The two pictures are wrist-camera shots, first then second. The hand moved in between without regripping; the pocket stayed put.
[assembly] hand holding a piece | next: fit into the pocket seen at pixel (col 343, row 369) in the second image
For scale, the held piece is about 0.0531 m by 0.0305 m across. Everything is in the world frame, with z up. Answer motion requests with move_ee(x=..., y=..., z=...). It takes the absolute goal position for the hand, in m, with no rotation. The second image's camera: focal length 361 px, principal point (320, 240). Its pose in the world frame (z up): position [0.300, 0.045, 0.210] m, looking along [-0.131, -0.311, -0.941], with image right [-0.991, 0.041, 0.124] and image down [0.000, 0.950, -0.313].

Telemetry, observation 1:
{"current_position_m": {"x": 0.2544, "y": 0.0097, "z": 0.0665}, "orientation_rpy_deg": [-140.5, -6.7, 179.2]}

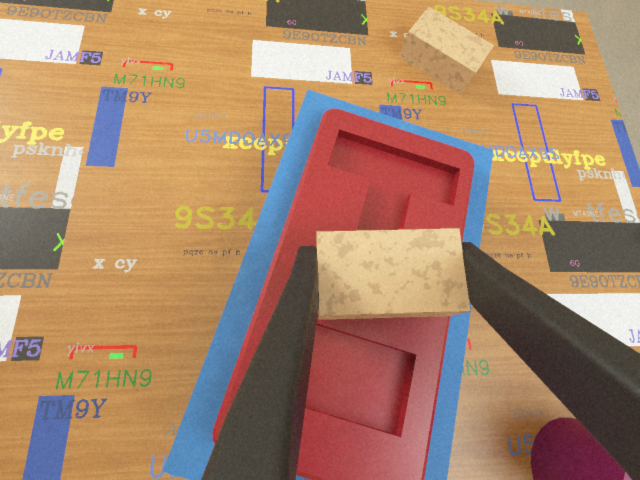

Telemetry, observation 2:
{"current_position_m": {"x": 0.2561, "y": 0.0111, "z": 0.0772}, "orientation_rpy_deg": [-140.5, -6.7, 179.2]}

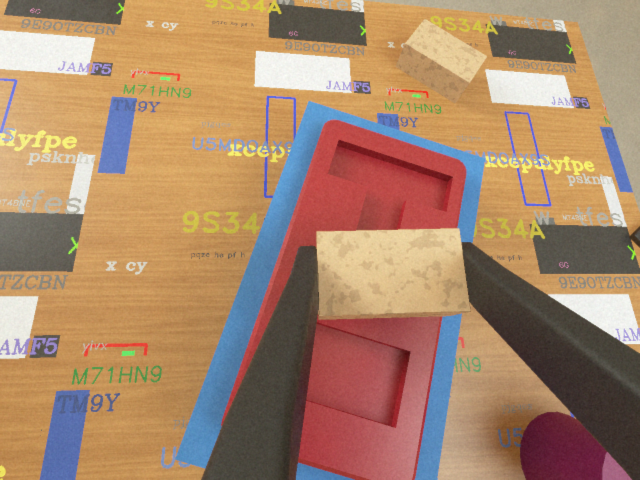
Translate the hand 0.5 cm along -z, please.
move_ee(x=0.2561, y=0.0111, z=0.0722)

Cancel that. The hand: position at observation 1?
{"x": 0.2544, "y": 0.0097, "z": 0.0665}

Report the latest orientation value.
[-140.5, -6.7, 179.2]
